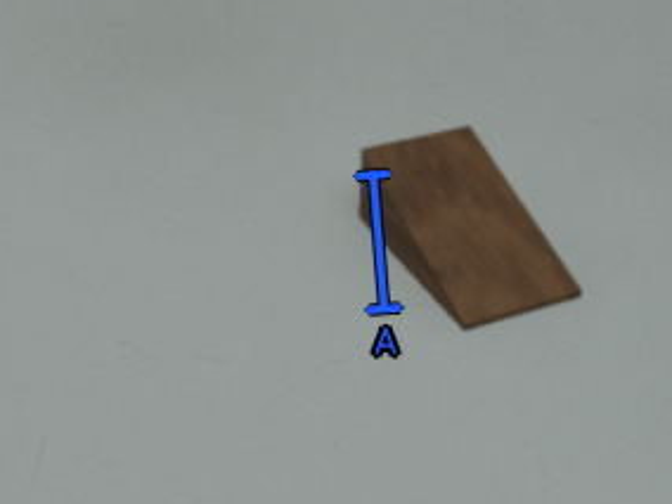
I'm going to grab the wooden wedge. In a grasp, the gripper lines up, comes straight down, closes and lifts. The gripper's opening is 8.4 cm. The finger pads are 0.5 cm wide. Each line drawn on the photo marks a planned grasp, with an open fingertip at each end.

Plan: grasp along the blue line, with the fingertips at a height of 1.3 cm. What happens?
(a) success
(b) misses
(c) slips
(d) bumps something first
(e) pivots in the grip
c
